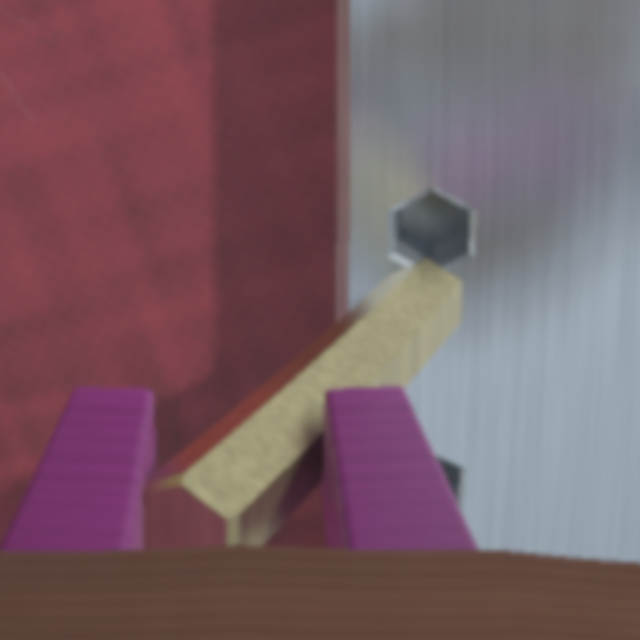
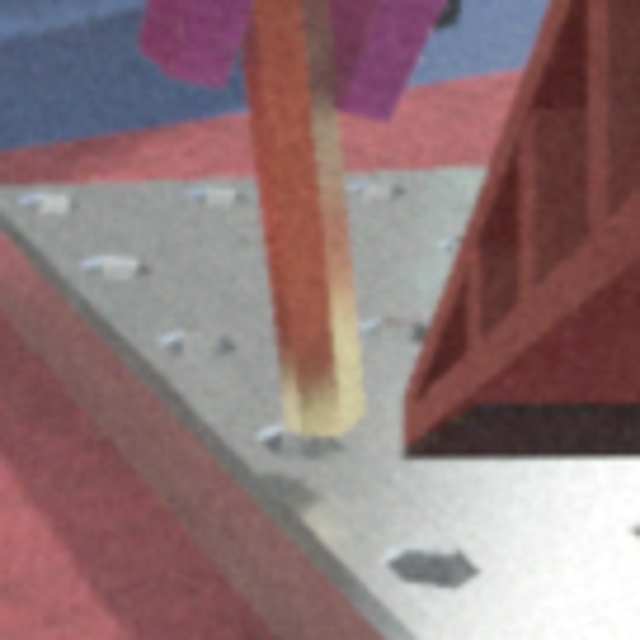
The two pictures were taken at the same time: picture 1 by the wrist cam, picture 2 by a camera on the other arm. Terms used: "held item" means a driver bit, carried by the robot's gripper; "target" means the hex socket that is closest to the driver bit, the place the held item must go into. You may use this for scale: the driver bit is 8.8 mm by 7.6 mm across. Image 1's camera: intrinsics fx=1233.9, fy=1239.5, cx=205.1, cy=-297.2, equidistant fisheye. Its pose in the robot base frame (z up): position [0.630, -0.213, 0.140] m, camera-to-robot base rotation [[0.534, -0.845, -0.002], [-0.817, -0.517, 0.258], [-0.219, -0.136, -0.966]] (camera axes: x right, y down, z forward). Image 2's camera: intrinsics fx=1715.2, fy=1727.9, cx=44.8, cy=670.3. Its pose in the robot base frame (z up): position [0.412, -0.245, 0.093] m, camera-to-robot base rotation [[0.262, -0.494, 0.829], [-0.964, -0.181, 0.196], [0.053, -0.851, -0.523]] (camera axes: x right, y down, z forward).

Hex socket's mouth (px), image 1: (431, 233)
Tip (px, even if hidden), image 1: (426, 296)
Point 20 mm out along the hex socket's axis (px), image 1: (421, 296)
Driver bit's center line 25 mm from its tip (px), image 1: (335, 389)
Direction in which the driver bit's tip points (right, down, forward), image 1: [0.46, 0.12, 0.88]
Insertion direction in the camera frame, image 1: [0.22, 0.14, 0.97]
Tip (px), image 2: (325, 421)
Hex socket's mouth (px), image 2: (300, 441)
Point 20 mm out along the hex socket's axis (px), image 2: (324, 270)
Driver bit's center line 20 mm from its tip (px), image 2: (307, 252)
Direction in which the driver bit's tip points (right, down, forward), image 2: [0.19, 0.79, 0.58]
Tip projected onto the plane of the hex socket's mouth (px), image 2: (319, 461)
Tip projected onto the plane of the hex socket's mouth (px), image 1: (429, 282)
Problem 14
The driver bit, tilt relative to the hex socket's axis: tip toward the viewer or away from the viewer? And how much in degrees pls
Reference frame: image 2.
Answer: 7° away
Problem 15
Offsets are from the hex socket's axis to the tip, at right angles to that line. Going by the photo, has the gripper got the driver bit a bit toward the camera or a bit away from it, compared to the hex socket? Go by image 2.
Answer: A bit toward the camera, 4.8 mm.
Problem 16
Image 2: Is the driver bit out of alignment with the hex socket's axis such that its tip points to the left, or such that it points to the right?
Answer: Right
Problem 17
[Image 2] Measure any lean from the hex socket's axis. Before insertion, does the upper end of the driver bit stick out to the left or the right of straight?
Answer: left
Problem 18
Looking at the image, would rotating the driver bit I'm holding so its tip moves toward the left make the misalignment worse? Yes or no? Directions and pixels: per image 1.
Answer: No
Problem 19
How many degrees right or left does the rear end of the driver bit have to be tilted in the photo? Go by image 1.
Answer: 15° right.
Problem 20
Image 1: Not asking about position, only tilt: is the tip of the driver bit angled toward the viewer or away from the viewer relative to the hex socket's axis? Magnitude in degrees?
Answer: 2° toward
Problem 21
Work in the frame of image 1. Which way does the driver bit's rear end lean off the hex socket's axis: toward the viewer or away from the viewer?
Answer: Away
